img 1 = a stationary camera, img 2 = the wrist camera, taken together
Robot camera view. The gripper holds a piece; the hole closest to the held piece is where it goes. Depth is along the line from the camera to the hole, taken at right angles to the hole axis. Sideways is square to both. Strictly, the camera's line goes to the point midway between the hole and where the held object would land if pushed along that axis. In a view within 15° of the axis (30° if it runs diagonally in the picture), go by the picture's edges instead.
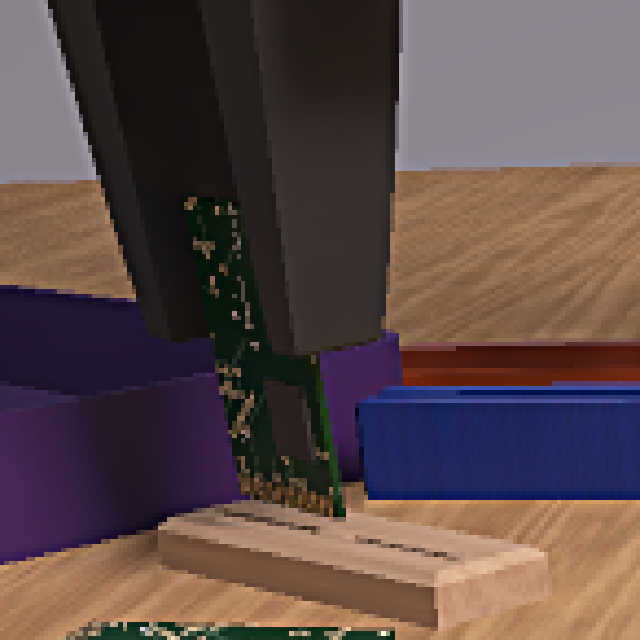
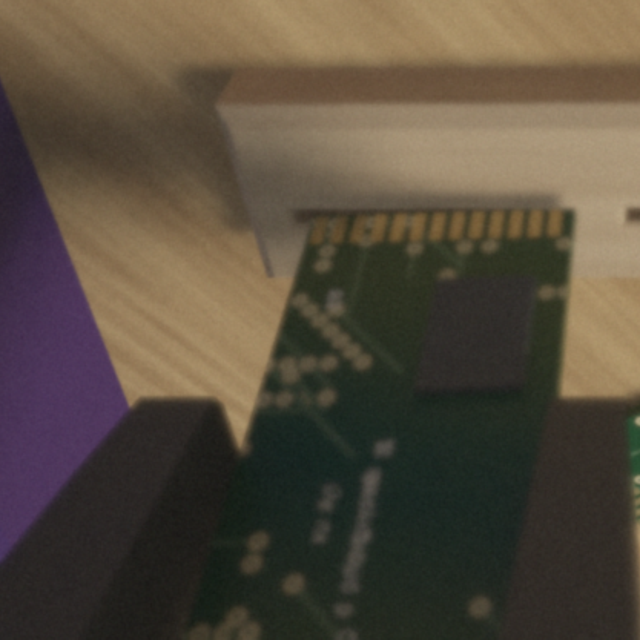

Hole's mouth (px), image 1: [270, 520]
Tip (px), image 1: [293, 506]
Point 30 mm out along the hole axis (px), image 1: [248, 344]
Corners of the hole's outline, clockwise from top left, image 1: [217, 511], [227, 509], [325, 528], [316, 531]
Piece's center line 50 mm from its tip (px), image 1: [238, 212]
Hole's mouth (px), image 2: [420, 218]
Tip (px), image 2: [446, 215]
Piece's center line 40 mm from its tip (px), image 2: [372, 584]
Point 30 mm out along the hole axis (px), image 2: [342, 446]
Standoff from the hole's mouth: 2.3 mm
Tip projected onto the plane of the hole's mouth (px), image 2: [450, 201]
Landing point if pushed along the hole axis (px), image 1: [294, 520]
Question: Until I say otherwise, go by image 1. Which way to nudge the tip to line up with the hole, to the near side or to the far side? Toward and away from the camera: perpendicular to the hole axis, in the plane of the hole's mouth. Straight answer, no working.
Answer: Far side
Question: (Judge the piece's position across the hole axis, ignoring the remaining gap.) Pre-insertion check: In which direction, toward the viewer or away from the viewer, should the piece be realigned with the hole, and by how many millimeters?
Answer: Away from the viewer, 1.5 mm
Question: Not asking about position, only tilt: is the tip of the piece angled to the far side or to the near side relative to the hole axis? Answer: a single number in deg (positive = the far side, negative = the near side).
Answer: +6
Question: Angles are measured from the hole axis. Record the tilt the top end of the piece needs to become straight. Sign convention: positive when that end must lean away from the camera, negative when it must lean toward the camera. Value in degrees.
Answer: 6°
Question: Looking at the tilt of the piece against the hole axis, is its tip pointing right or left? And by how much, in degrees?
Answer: Right, 3°
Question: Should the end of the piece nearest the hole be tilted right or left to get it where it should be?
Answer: left
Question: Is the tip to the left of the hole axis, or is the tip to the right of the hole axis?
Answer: Right
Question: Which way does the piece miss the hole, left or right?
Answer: right
